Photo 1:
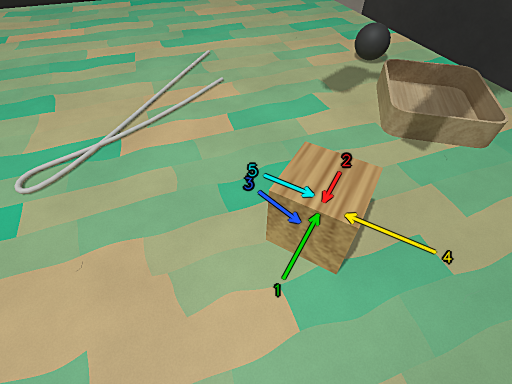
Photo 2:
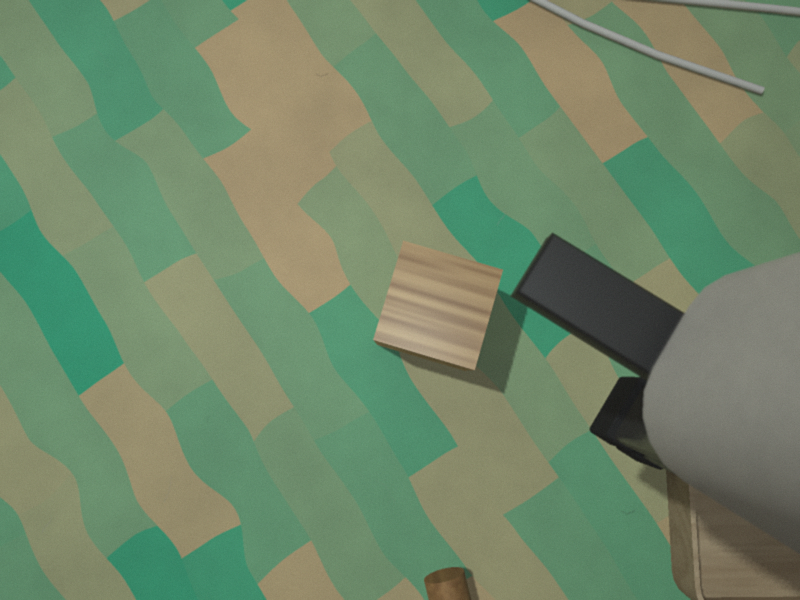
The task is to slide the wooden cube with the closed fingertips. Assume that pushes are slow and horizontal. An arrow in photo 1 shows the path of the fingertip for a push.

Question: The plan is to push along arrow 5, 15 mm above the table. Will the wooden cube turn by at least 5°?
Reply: Yes.
